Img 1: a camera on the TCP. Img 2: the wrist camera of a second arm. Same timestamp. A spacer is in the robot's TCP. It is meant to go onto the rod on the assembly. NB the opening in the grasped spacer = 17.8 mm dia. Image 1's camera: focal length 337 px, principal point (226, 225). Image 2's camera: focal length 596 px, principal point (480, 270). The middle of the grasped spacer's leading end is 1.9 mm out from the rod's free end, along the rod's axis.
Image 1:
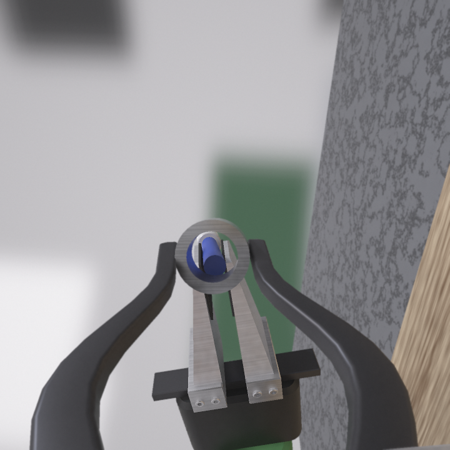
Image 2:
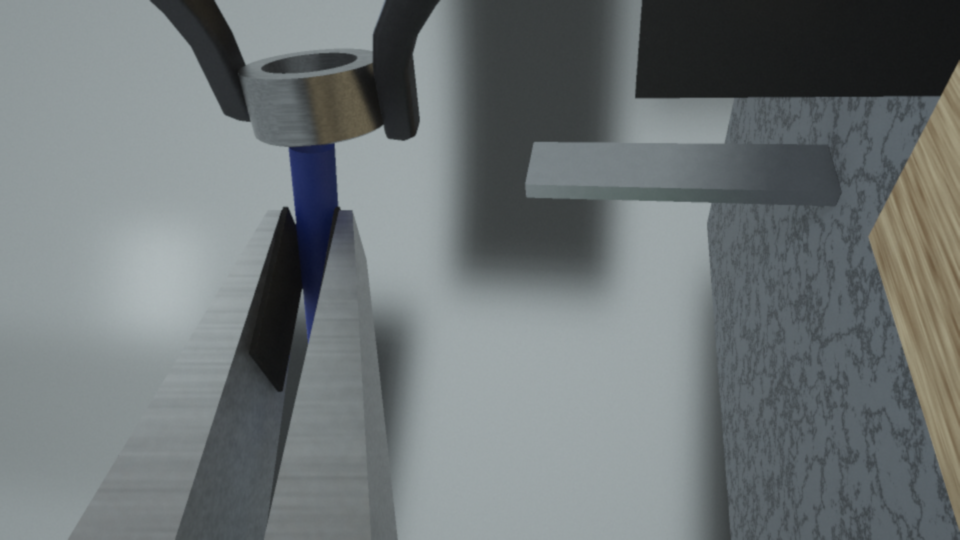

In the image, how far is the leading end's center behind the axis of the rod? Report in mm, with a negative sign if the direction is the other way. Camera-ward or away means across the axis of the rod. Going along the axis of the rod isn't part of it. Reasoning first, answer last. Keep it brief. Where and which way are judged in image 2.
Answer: Leading end at (322, 125), rod at (311, 144)
Gap along the axis ≈ 1.9 mm
Pushed straight on, it lands at (323, 134)
Its miss has a component of 9.9 px away from the viewer
Scale that way ≈ 1.86 px/mm
Offset = 9.9 / 1.86 = 5.3 mm
Final answer: 5.3
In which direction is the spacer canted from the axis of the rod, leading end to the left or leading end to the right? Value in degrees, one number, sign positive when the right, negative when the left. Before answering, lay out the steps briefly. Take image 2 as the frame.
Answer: Leading end at (322, 125)
10 mm back along its center line: (312, 73)
If it were straight, that would be at (319, 73)
The difference has a component of 6.9 px to the left
At about 5.49 px/mm, that's 6.9 / 5.49 = 1.3 mm
Its back end leans asin(1.3 / 10) = 7° that way, so its leading end points to the right
Final answer: 7
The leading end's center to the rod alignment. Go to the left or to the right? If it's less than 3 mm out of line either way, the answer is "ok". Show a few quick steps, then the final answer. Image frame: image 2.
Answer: Leading end at (322, 125), rod at (311, 144)
Gap along the axis ≈ 1.9 mm
Pushed straight on, it lands at (323, 134)
Its miss has a component of 12.3 px to the right
Scale that way ≈ 5.31 px/mm
Offset = 12.3 / 5.31 = 2.3 mm
Final answer: ok
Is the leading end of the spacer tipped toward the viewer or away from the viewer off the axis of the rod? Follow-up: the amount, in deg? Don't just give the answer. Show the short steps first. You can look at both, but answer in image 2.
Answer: If it were straight, the spacer would be seen about 71° from end-on
It's seen about 74° from end-on
Its back end leans 74 - 71 = 3° away from the viewer, so its leading end points toward the viewer
Final answer: toward, 3°
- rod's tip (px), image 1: (214, 266)
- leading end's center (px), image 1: (215, 252)
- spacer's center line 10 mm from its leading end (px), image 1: (212, 256)
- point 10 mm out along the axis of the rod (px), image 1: (216, 271)
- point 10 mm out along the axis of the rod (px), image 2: (307, 92)
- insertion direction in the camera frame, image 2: [-0.08, 0.84, 0.54]
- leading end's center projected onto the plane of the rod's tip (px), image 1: (214, 251)
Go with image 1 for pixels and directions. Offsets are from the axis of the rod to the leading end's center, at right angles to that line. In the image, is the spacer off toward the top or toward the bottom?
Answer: Top
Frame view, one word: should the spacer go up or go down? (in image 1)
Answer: down
